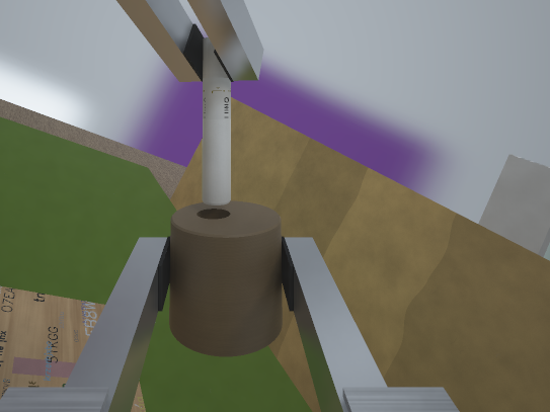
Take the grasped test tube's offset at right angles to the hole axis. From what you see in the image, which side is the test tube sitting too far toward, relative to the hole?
The right

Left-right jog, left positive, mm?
1.2 mm

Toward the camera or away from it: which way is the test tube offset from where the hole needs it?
Away

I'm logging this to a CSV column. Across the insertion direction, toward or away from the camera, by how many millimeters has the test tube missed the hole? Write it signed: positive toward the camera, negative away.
-2.7
